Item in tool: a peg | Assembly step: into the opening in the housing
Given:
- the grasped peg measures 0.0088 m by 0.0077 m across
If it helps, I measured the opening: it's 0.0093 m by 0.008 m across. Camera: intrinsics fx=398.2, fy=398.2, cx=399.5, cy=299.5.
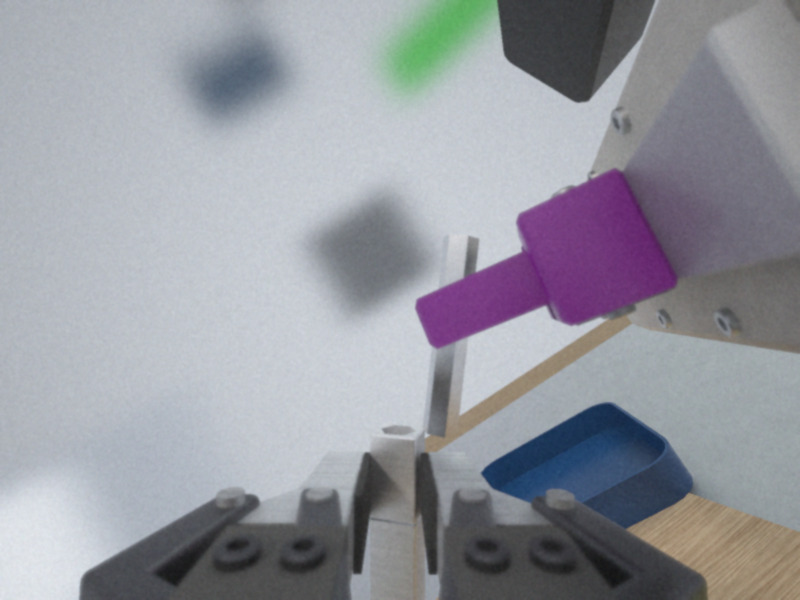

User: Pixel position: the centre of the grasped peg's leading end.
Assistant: (439, 431)

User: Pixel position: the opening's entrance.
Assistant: (398, 430)

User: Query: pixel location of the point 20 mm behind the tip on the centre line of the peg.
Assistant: (448, 351)

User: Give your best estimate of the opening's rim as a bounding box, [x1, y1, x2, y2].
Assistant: [381, 425, 415, 435]

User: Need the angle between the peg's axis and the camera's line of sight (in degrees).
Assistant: 72°

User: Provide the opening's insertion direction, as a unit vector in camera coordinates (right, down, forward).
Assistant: [0.00, 1.00, -0.03]

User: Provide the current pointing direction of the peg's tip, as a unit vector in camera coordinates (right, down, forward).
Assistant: [-0.11, 0.99, 0.01]

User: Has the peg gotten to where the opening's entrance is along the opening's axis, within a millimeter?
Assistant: yes

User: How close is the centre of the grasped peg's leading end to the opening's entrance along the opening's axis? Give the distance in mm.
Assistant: 0.7 mm

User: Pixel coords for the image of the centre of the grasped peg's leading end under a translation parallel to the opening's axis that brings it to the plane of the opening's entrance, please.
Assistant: (439, 434)

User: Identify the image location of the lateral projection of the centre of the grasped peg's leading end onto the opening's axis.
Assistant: (398, 427)

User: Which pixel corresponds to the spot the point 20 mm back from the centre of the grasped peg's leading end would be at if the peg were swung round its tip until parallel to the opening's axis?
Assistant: (439, 350)

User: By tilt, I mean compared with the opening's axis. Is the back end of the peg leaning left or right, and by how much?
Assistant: Right, 6°

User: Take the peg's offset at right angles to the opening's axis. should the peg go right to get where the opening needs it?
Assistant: no

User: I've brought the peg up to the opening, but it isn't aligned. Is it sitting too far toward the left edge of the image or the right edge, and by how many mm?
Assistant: The right edge, 10.4 mm

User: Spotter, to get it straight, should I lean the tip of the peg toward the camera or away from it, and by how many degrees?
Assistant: Toward the camera, 2°
